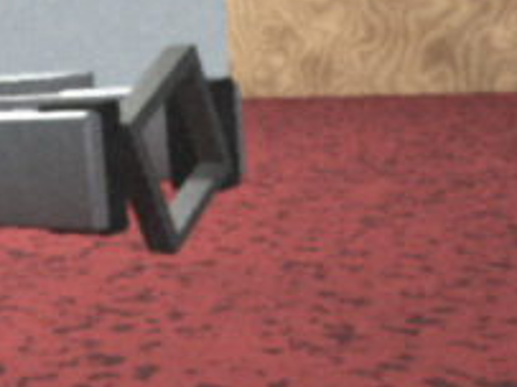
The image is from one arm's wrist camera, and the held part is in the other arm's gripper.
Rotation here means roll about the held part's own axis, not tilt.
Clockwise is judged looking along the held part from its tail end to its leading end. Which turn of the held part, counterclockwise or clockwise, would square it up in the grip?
Counterclockwise
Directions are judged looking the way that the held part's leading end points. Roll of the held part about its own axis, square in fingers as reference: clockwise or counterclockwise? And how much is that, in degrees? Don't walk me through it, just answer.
Clockwise, 26°
